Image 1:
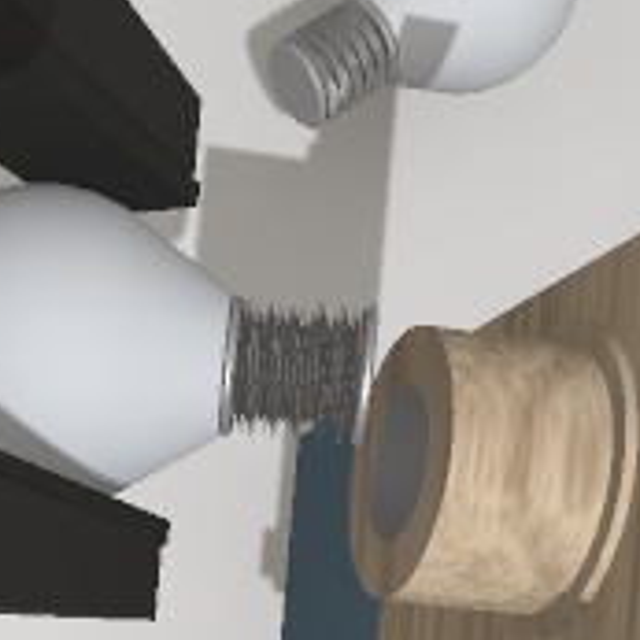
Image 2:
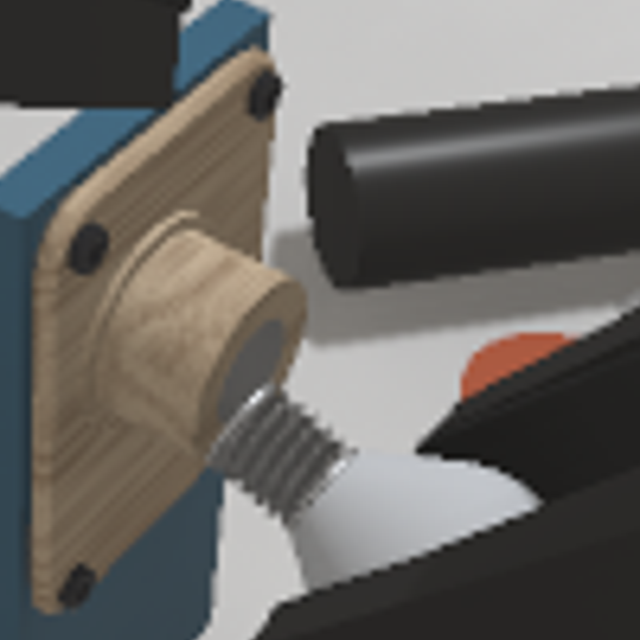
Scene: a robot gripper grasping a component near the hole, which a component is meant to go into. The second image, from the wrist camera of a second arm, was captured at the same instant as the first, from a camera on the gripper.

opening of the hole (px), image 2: (251, 372)
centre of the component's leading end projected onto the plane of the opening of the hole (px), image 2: (216, 409)
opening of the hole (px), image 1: (397, 463)
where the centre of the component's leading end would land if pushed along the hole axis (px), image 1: (403, 381)
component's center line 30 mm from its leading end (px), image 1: (15, 350)

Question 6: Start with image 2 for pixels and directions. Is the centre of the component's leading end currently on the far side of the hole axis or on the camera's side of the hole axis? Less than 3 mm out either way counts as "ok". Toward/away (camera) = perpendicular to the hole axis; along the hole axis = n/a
camera's side
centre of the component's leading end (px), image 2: (239, 421)
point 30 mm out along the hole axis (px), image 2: (496, 500)
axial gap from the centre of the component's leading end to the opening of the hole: 2.9 mm

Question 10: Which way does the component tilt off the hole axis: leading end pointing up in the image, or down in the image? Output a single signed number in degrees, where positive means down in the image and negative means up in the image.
-12

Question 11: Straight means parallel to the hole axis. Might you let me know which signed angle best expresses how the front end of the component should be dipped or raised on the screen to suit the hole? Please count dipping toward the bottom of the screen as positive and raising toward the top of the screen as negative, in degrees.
+12°
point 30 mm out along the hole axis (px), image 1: (43, 420)

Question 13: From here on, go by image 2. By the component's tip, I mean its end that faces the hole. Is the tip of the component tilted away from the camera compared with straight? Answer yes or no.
no

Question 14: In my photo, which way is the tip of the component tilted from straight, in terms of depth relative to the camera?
Toward the camera
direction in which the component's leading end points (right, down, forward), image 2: [-0.74, -0.61, 0.29]

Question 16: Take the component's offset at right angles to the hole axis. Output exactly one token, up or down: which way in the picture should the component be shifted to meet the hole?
up
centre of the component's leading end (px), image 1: (369, 377)
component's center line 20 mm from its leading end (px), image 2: (386, 544)
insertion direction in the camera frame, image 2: [-0.78, -0.40, 0.48]

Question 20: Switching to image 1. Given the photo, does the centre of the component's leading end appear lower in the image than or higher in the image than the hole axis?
higher

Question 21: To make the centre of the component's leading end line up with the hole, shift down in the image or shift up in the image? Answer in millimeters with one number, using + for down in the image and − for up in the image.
6.7
